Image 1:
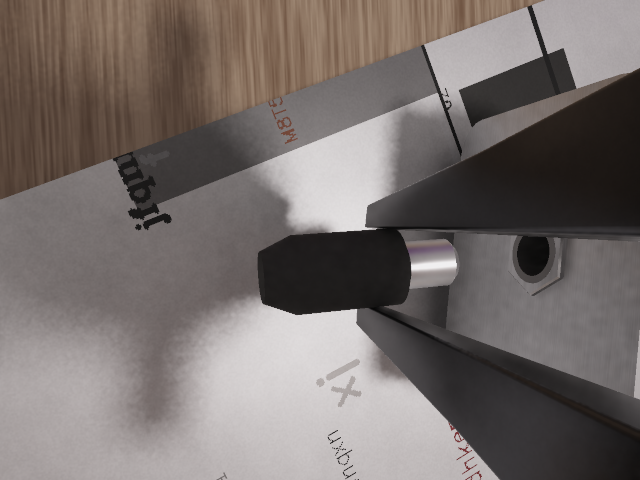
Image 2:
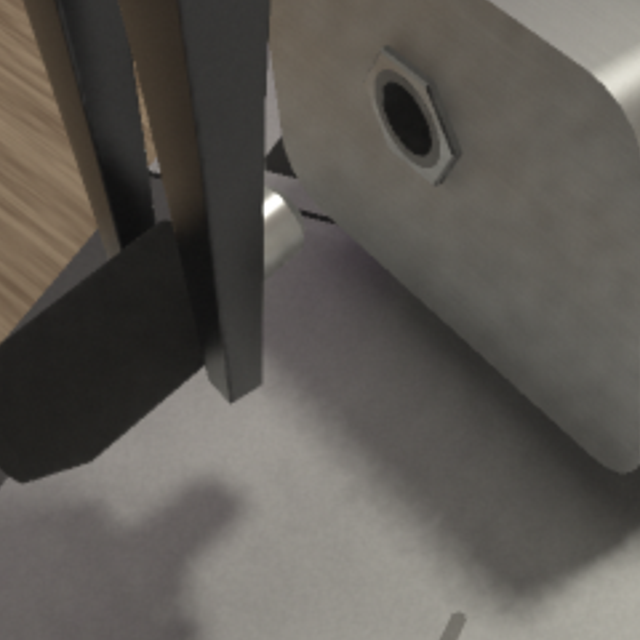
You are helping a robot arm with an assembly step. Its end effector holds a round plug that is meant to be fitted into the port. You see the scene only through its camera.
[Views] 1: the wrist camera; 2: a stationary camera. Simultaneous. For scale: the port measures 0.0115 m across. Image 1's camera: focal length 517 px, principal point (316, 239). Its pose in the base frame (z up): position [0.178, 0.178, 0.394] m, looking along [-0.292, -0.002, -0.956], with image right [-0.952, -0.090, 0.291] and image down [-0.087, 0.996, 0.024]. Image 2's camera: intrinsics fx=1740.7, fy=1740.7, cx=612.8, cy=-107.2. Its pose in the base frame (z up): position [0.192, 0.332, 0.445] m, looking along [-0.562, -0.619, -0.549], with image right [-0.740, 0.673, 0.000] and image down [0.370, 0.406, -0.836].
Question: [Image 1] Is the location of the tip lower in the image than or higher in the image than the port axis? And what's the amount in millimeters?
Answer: Lower, 3.8 mm
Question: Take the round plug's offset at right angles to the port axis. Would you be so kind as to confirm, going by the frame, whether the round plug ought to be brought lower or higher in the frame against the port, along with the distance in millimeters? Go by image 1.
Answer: Higher, 3.8 mm
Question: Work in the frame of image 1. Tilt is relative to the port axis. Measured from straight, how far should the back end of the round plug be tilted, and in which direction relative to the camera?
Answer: 4.0°, toward the camera
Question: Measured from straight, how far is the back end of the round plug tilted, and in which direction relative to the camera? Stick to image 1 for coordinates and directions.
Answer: 4.0°, away from the camera
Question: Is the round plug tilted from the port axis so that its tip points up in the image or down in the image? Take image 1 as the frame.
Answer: Up
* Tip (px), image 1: (451, 261)
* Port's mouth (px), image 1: (532, 252)
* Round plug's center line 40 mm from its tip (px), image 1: (282, 275)
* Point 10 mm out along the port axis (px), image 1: (498, 249)
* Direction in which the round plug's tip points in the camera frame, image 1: [0.97, -0.07, 0.22]
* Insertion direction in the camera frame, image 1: [0.95, 0.09, 0.29]
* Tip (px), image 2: (284, 210)
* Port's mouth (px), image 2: (406, 119)
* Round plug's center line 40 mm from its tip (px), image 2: (27, 417)
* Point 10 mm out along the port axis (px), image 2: (347, 151)
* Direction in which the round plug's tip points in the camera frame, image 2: [0.62, -0.48, 0.61]
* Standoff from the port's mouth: 22.6 mm
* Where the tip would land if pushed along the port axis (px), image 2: (423, 132)
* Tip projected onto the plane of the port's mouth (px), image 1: (531, 268)
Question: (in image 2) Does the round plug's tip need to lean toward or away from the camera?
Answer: It needs to lean toward the camera.
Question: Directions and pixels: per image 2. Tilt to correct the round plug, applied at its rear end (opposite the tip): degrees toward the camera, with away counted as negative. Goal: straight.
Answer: -3.5°
